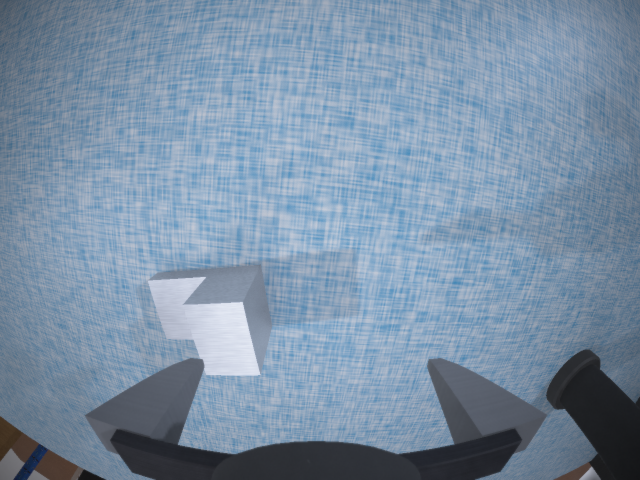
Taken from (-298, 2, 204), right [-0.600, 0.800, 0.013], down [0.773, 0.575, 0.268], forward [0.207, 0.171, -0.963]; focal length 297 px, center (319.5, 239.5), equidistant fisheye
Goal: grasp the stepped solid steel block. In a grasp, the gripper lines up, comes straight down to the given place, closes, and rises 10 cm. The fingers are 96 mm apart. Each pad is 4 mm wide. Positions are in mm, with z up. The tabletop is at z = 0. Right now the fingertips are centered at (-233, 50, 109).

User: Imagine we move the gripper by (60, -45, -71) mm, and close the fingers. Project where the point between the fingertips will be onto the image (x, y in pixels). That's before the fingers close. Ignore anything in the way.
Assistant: (209, 319)

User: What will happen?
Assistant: It's held firmly, and lifts cleanly.
